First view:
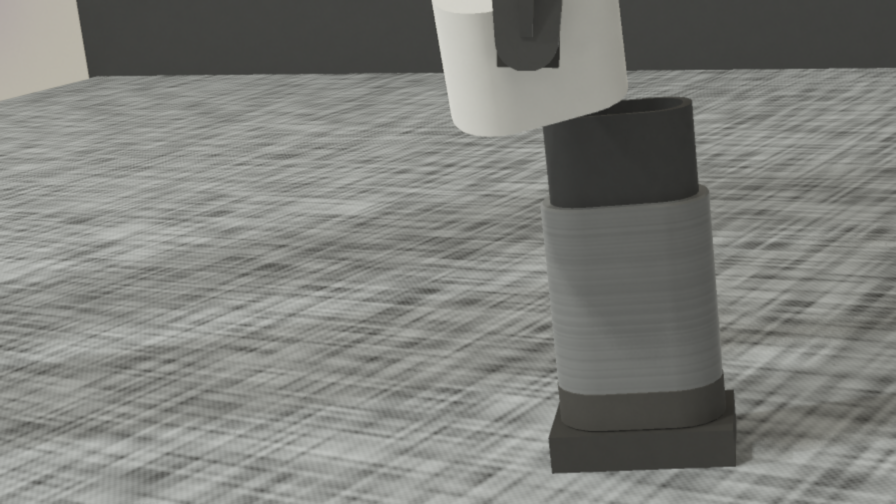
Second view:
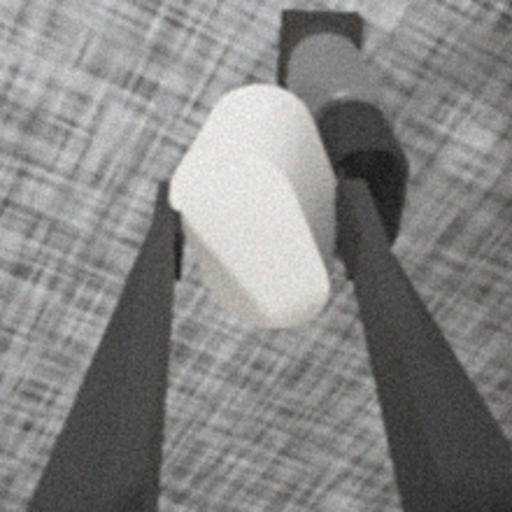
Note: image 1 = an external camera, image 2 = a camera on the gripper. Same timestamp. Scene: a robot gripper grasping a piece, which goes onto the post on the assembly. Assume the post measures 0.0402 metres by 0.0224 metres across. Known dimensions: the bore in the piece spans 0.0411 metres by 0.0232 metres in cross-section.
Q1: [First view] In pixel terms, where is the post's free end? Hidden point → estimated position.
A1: (616, 107)

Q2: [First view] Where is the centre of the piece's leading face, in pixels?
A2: (540, 103)

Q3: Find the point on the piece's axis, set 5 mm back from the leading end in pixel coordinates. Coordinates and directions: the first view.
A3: (537, 85)

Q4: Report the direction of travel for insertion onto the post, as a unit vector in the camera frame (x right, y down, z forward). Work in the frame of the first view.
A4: [0.11, 0.96, 0.25]

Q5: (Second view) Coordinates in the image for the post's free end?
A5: (364, 203)

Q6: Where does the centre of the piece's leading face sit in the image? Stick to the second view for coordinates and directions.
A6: (275, 163)

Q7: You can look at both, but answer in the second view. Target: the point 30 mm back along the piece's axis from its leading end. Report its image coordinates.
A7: (251, 235)

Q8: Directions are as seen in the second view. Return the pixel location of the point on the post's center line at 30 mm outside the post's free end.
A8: (393, 279)

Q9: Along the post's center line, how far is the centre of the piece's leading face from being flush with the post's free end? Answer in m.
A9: 0.0074 m

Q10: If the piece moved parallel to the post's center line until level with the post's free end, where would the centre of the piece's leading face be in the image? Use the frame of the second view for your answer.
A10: (273, 148)

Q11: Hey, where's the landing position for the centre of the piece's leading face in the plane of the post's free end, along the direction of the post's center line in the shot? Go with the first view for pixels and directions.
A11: (542, 131)

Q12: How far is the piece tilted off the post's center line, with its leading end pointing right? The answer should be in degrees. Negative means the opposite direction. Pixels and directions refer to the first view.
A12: 2

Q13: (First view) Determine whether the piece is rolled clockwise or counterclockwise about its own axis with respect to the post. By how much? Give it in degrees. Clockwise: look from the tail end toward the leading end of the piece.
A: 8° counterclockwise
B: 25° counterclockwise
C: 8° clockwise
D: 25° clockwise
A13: B

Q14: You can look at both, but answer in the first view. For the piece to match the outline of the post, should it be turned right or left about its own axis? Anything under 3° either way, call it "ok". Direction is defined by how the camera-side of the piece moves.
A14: Left

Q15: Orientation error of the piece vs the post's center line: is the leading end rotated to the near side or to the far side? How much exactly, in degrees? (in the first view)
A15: Far side, 15°

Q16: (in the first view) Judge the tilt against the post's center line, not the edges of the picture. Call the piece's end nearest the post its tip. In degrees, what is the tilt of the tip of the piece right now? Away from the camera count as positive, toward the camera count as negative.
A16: +15°

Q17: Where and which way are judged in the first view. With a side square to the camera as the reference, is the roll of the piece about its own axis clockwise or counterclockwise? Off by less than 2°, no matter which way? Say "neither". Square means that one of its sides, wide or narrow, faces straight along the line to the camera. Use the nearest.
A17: Counterclockwise

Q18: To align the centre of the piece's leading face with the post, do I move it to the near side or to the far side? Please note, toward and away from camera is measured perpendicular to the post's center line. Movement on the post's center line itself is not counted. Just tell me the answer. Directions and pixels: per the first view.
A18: Far side

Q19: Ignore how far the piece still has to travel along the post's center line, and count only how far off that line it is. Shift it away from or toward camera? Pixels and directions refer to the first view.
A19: Away

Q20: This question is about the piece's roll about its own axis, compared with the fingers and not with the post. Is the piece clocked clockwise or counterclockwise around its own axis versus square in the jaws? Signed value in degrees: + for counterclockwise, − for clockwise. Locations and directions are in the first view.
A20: 23

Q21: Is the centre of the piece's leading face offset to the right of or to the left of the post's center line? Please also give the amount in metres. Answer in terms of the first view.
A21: Left, 0.0195 m

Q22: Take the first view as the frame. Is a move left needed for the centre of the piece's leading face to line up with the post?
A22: No

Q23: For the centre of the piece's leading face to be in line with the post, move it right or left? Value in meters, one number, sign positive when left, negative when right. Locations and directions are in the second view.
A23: -0.0204

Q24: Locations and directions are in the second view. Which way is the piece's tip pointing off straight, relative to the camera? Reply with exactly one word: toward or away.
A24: away

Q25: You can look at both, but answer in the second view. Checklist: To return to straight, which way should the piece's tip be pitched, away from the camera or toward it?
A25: The tip should be pitched 5° toward the camera.
